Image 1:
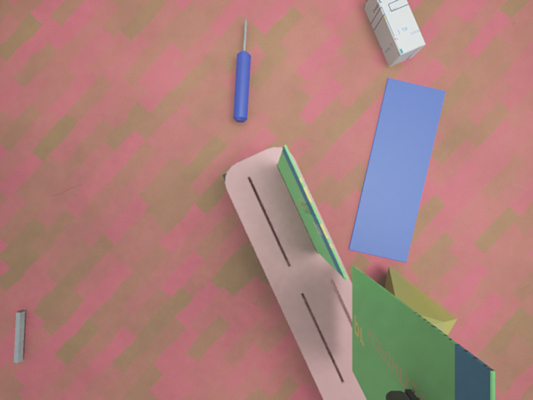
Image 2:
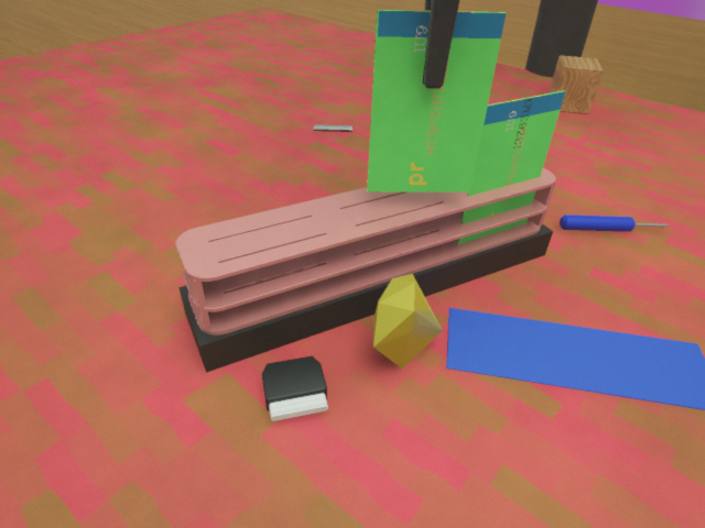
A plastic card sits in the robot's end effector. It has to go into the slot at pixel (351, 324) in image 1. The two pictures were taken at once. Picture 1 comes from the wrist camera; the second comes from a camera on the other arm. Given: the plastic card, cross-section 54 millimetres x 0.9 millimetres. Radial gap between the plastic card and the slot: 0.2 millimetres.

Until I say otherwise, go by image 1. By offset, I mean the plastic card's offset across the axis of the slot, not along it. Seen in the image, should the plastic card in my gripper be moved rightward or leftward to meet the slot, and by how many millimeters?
Rightward, 3.1 mm
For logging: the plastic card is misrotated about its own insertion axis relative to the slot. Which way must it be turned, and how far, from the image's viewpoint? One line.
counterclockwise 25 degrees
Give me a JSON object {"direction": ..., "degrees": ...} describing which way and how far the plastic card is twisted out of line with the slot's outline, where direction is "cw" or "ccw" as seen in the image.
{"direction": "cw", "degrees": 25}
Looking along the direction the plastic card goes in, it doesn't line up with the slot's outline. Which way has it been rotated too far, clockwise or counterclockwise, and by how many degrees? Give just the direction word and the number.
clockwise 25
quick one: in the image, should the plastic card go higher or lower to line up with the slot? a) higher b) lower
b
